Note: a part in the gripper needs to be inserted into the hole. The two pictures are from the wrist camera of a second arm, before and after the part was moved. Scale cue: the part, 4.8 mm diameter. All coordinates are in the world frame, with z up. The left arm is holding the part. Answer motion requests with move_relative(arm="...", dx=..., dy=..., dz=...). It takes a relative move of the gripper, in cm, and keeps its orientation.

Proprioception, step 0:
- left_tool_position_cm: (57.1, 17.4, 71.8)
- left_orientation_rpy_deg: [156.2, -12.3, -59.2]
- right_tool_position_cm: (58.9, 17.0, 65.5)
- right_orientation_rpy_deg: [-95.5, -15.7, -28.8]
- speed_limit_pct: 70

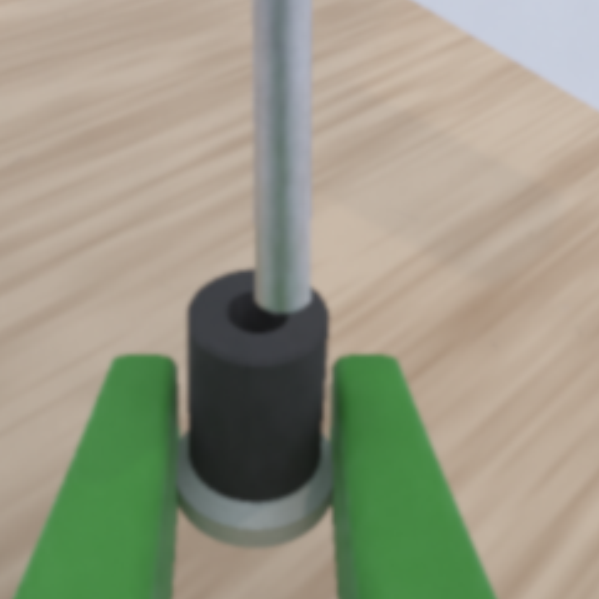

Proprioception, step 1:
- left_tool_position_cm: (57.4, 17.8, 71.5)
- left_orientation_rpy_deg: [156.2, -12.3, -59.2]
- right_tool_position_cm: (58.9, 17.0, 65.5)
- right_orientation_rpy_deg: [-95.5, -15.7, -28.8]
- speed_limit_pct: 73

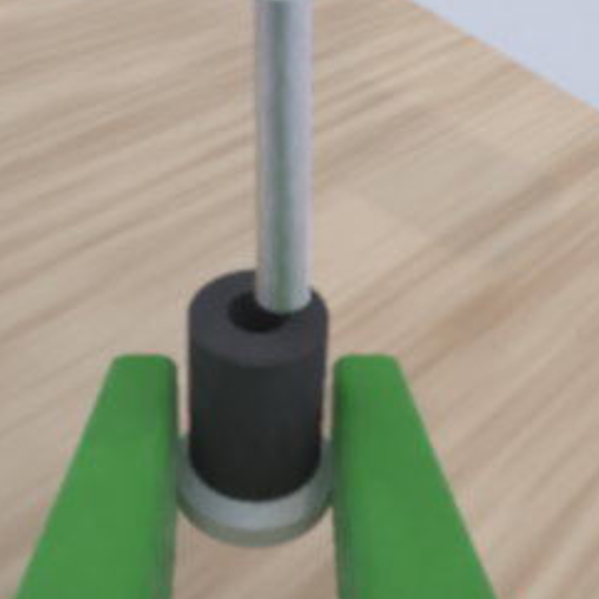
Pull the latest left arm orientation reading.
[156.2, -12.3, -59.2]

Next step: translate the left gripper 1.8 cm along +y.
move_relative(arm="left", dx=0.0, dy=1.8, dz=0.0)
